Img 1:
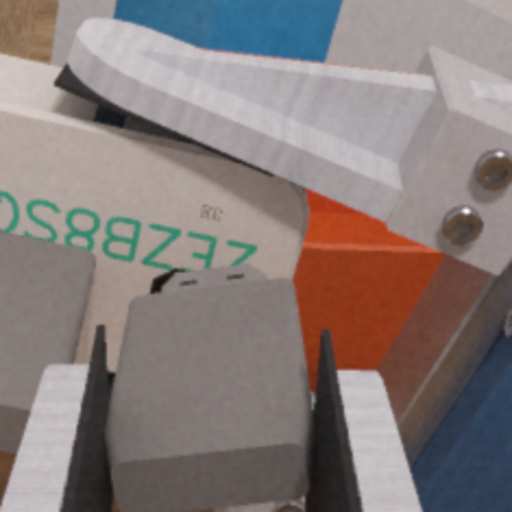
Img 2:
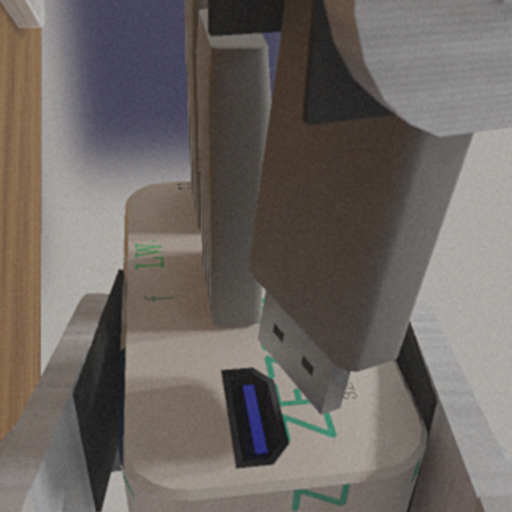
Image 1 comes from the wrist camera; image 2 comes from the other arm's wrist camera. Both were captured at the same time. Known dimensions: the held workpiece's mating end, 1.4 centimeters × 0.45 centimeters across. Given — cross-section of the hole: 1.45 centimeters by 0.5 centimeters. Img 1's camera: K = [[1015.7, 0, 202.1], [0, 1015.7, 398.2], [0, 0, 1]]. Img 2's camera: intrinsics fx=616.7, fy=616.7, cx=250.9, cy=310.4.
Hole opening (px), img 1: [207, 296]
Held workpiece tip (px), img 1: [214, 283]
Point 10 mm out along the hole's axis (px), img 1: [206, 332]
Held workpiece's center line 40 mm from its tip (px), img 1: [210, 439]
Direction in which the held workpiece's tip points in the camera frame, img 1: [0.02, -0.49, 0.87]
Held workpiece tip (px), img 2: [302, 371]
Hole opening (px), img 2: [254, 412]
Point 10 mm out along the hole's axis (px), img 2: [257, 353]
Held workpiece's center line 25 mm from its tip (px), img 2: [346, 178]
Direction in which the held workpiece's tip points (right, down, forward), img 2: [-0.12, 0.80, 0.59]
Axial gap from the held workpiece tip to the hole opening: 0.006 m
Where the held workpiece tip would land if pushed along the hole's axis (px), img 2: [298, 407]
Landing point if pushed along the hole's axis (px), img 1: [215, 261]
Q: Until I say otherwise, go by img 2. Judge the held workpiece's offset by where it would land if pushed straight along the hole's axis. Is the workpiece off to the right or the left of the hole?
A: It's off to the right.
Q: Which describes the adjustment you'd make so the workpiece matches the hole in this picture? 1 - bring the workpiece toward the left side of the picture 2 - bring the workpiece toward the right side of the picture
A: 1
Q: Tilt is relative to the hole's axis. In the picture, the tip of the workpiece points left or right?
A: left
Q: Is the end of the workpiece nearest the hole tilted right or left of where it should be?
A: left
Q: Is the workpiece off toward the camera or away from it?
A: away
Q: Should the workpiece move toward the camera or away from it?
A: toward
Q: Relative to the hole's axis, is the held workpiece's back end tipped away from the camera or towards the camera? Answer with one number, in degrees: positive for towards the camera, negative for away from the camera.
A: -2
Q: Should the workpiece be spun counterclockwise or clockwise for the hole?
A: Clockwise
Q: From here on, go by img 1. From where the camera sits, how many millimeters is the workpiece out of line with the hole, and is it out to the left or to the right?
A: 1 mm, to the right
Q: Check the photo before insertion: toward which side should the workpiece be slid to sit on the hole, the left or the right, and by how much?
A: The left, 1 mm
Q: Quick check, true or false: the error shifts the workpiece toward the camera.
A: True
